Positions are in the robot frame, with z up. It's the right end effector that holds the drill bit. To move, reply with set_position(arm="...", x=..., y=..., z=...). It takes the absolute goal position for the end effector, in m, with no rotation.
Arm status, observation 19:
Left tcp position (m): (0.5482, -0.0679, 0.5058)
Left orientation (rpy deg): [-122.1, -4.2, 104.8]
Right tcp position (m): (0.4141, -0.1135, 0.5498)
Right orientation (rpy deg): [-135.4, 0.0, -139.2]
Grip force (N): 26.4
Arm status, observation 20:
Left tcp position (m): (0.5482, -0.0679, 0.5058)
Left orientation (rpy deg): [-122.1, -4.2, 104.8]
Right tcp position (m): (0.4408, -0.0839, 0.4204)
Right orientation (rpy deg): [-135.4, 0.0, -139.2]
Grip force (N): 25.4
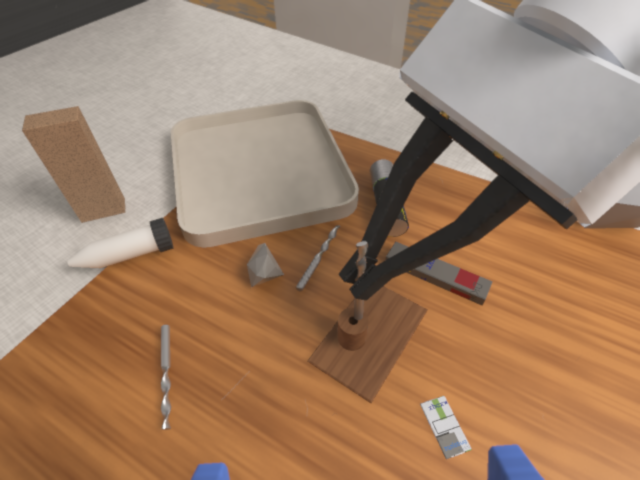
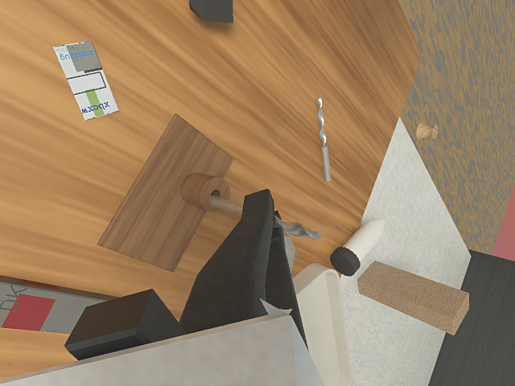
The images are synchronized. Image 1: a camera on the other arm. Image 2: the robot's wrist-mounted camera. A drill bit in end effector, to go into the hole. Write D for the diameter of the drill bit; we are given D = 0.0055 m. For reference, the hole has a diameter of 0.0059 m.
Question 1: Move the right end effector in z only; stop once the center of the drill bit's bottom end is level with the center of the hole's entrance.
set_position(arm="right", x=0.4408, y=-0.0839, z=0.4191)
